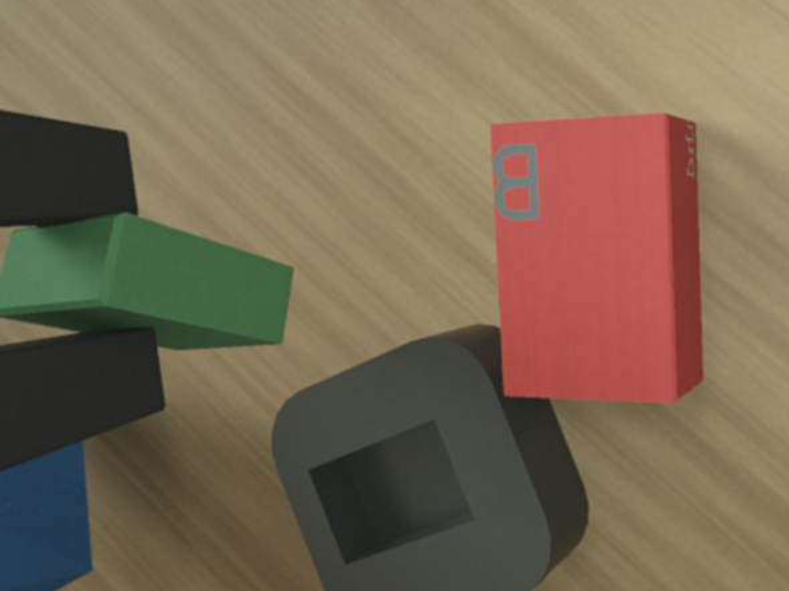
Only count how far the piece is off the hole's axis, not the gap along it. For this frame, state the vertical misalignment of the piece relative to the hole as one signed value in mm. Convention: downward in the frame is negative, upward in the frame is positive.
+28.4 mm

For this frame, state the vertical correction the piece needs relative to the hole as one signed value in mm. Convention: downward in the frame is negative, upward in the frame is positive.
-28.4 mm

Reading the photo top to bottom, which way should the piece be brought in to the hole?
Toward the bottom

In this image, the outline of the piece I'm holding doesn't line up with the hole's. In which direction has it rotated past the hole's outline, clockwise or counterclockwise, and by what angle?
Clockwise, 18°.

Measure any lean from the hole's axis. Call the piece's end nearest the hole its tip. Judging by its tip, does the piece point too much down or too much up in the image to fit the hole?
down

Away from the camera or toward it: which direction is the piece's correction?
Toward the camera.

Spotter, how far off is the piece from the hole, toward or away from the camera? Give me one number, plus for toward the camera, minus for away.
-4.2 mm

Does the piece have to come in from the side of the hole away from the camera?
Yes
